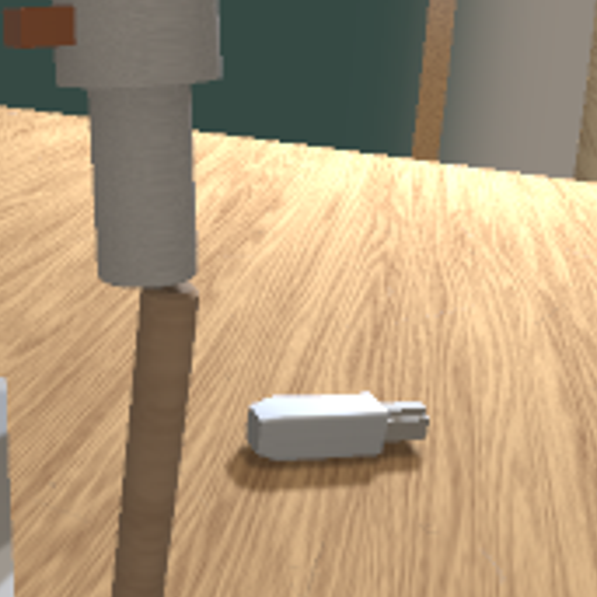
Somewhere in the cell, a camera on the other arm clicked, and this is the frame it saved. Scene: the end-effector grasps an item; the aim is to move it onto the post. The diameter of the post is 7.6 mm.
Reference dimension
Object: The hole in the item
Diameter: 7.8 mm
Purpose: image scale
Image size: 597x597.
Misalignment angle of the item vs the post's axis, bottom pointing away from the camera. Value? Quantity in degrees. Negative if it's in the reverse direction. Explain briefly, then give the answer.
If it were straight, the item would be seen about 72° from end-on
It's seen about 75° from end-on
Its rear end leans 75 - 72 = 3° away from the camera, so its bottom points towards the camera
Final answer: -3

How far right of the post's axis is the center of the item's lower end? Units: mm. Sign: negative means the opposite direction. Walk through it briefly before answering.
Bottom at (147, 275), post at (170, 285)
Gap along the axis ≈ 1.1 mm
Pushed straight on, it lands at (147, 283)
Its miss has a component of 24.0 px left
Scale that way ≈ 7.85 px/mm
Offset = 24.0 / 7.85 = 3.1 mm
Final answer: -3.1
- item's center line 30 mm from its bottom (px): (136, 37)
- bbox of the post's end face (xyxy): [147, 277, 194, 293]
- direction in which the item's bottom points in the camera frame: [0.05, 0.99, 0.13]
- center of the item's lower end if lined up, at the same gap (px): (171, 276)
